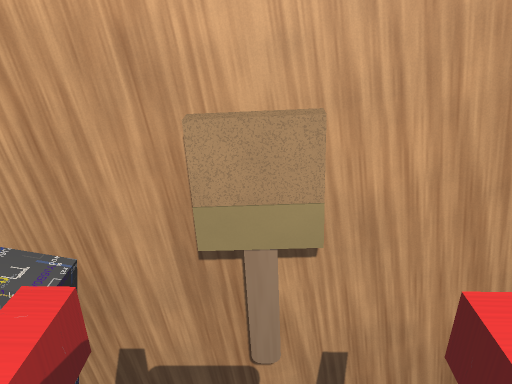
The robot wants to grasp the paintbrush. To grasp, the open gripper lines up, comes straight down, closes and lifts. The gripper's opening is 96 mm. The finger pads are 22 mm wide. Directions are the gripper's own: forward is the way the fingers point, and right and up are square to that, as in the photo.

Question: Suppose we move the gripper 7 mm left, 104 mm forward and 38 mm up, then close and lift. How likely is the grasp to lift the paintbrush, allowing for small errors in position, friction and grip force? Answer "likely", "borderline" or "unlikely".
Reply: borderline

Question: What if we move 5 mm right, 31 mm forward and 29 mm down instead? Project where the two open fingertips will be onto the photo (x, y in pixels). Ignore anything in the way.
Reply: (148, 319) and (413, 323)
